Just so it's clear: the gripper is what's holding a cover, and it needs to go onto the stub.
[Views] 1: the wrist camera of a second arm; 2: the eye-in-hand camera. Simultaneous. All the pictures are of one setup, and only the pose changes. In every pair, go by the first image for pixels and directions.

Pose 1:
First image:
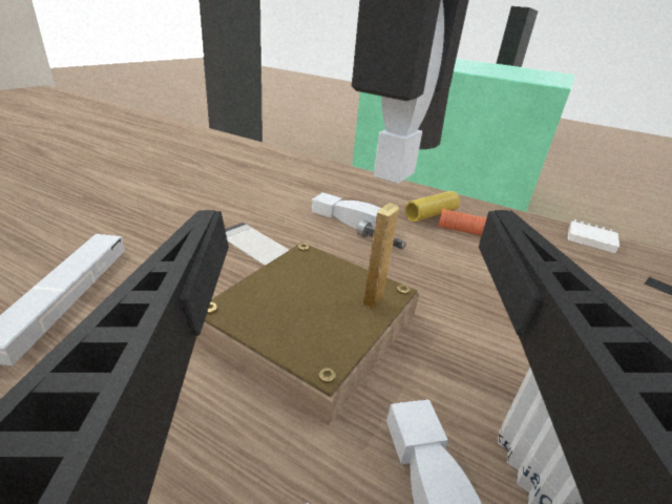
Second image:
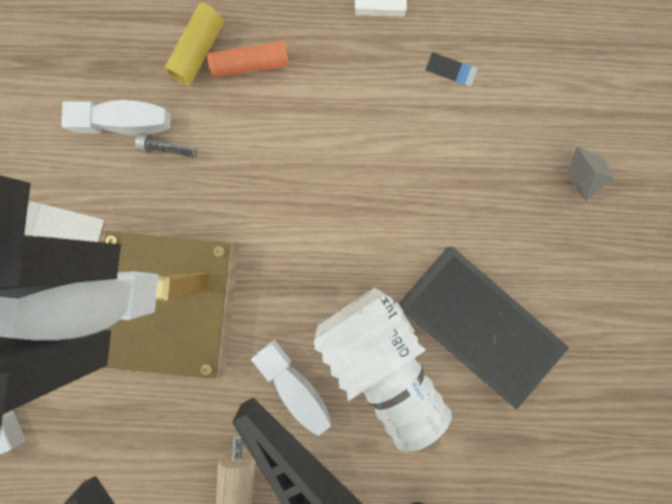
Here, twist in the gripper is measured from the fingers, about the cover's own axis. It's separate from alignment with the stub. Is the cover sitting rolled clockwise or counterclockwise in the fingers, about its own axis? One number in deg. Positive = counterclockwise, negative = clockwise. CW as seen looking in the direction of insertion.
0
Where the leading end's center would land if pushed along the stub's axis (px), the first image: (388, 206)
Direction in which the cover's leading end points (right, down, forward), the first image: [-0.08, 0.85, 0.52]

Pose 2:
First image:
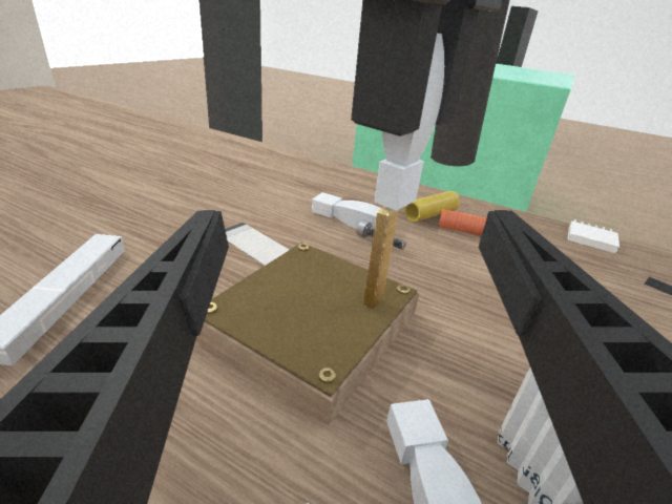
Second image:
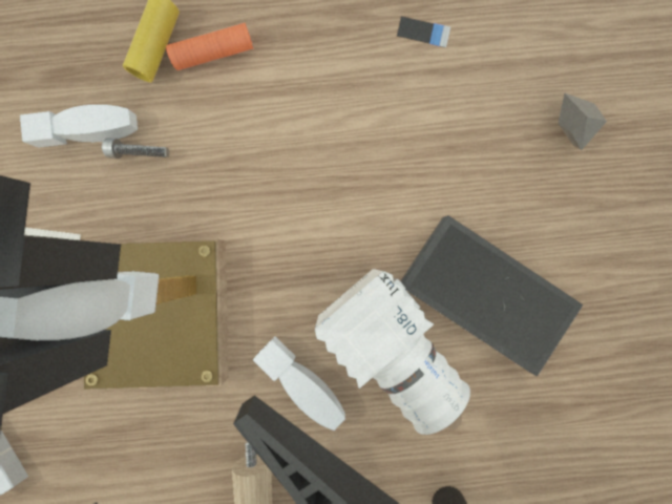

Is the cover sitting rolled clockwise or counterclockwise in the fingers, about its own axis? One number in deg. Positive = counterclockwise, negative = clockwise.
0
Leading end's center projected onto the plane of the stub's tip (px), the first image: (394, 207)
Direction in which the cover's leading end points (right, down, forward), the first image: [-0.08, 0.85, 0.52]

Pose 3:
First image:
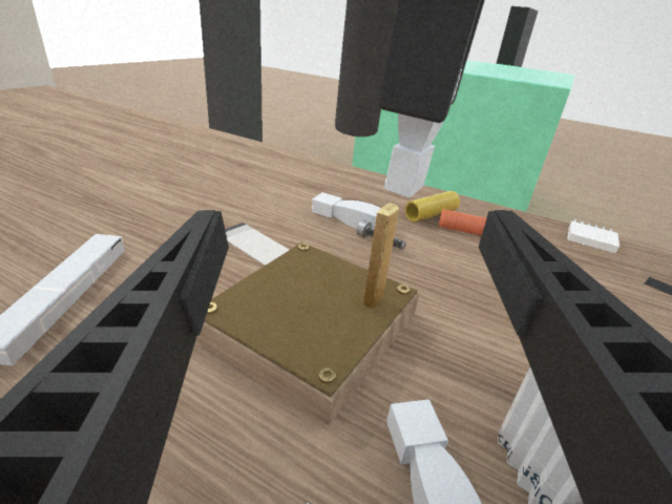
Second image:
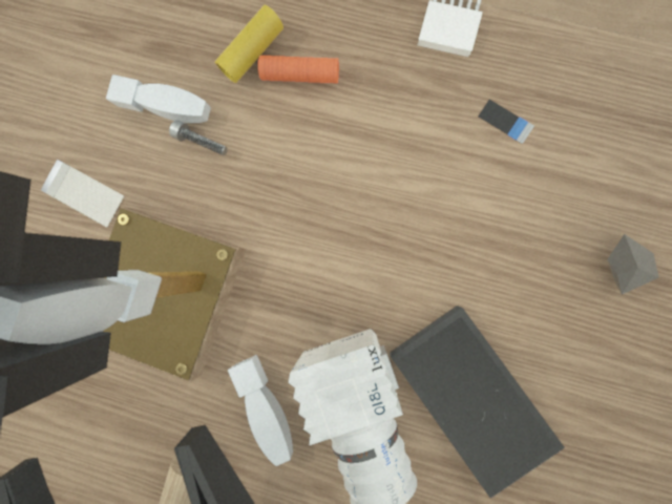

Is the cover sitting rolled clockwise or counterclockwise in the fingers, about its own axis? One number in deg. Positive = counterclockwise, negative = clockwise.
-11
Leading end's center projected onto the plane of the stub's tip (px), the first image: (399, 210)
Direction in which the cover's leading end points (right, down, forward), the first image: [-0.14, 0.82, 0.55]

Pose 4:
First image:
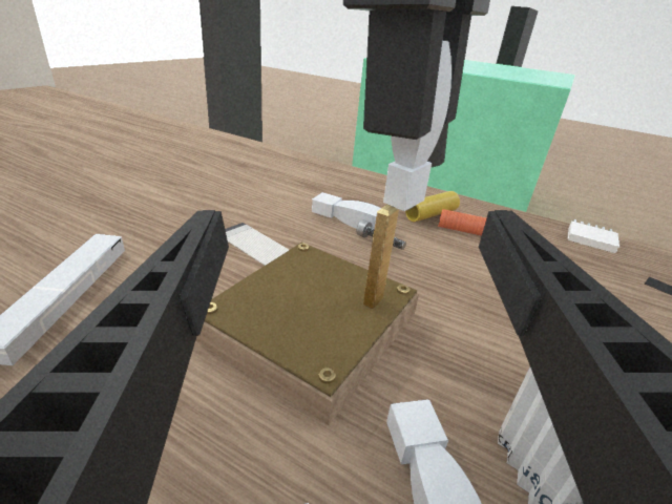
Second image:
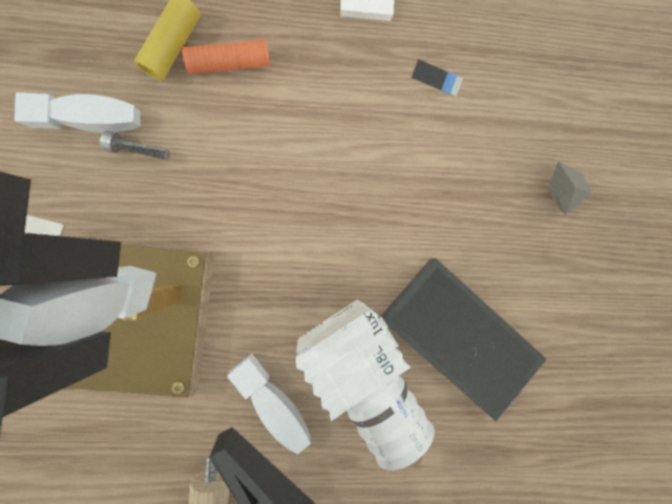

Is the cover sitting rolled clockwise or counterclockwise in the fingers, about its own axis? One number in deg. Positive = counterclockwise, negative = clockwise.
-10
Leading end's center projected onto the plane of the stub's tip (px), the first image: (403, 202)
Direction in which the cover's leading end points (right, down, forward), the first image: [-0.06, 0.83, 0.55]

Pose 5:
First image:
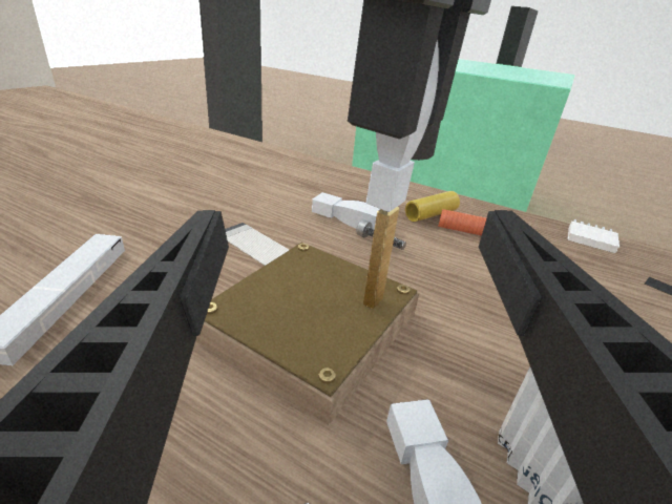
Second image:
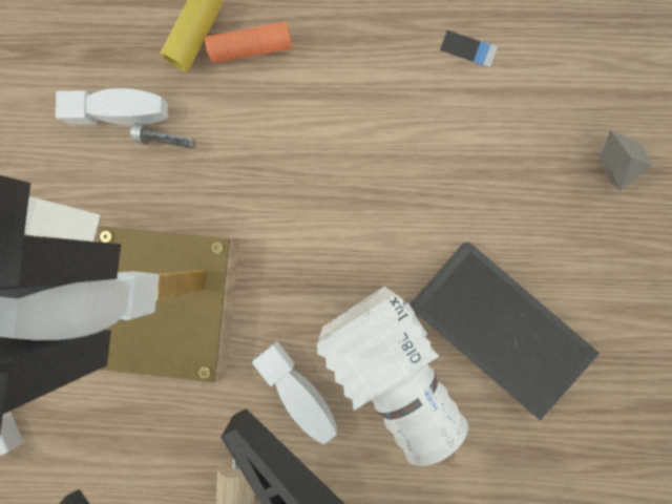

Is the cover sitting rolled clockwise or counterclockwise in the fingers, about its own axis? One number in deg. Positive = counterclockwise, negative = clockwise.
0
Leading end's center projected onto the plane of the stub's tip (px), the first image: (385, 207)
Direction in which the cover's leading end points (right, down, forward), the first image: [-0.12, 0.84, 0.53]
